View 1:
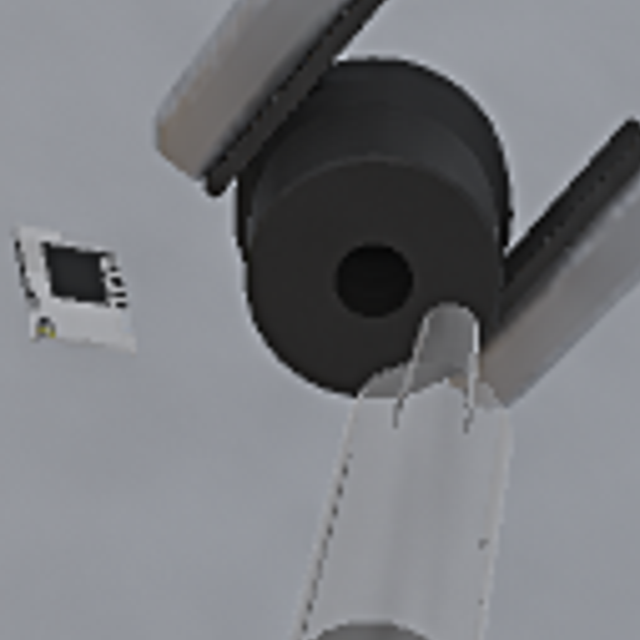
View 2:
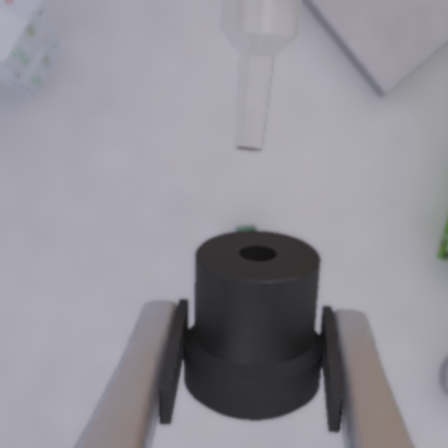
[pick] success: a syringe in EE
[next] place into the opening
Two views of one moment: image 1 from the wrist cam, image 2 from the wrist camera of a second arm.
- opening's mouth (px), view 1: (373, 281)
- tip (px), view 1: (450, 330)
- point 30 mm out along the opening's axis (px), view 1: (375, 437)
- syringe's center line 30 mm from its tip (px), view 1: (406, 547)
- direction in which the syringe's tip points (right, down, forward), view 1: [0.13, -0.48, 0.87]
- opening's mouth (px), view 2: (258, 253)
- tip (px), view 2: (248, 148)
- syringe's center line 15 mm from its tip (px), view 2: (258, 39)
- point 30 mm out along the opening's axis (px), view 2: (267, 59)
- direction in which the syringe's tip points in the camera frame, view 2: [-0.09, 0.97, 0.23]
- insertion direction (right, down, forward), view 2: [-0.05, 0.93, 0.35]
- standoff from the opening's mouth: 18.4 mm
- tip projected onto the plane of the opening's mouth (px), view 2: (243, 268)
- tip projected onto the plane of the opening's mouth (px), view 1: (443, 242)

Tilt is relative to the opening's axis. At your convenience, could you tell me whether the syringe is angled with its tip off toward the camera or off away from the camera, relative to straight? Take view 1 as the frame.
Toward

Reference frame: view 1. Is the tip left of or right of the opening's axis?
right

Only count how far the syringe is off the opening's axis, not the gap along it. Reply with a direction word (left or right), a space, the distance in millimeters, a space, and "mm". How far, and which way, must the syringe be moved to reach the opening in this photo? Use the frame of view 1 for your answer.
left 5.3 mm

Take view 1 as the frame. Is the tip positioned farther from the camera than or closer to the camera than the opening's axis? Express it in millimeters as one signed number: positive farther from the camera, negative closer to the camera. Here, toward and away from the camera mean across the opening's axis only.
-2.8

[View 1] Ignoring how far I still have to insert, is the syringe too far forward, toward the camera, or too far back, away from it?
It's too far forward.

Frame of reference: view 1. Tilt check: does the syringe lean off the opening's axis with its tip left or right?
right
